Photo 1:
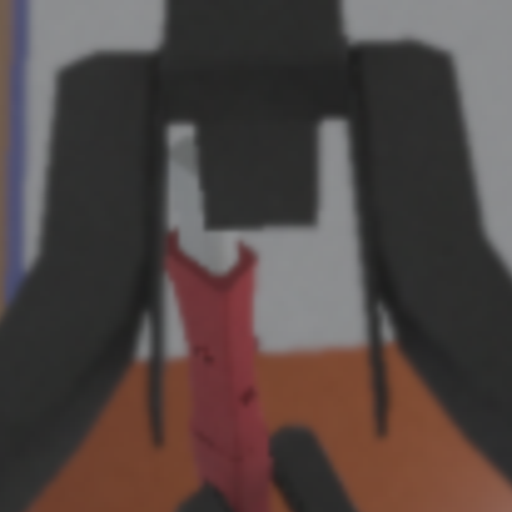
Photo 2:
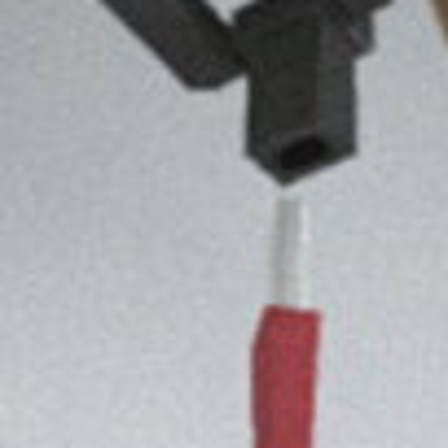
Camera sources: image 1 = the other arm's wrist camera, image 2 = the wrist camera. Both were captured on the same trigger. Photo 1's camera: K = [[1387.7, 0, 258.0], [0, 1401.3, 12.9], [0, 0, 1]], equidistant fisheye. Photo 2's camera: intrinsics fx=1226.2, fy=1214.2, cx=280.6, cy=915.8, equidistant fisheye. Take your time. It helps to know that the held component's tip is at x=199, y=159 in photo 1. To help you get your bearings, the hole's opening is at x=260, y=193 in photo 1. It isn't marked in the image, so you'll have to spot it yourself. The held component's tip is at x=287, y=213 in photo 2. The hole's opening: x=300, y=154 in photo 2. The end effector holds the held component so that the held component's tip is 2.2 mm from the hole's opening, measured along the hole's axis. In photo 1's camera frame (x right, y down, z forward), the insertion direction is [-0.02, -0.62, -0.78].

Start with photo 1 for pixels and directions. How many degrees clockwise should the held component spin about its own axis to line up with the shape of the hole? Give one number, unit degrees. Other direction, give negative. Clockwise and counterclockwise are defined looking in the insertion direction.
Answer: 41
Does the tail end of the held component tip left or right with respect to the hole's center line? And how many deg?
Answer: 0 degrees
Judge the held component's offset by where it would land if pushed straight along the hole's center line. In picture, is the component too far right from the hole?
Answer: No
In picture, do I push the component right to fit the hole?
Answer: Yes
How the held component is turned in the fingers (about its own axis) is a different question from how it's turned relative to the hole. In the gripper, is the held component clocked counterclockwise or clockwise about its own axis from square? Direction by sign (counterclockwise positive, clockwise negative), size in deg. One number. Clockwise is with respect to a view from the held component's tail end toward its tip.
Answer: -12
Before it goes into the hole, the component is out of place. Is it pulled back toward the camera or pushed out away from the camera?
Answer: Pushed out
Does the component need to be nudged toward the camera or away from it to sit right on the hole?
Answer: Toward it
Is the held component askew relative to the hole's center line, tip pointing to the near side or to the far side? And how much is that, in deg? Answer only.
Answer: 0 degrees
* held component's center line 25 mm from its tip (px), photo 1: x=213, y=294
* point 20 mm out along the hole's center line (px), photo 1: x=264, y=304
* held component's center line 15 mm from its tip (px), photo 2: x=285, y=324
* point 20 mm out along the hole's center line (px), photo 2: x=297, y=304
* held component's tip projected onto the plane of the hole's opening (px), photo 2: x=288, y=198
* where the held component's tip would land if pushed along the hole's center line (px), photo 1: x=197, y=145
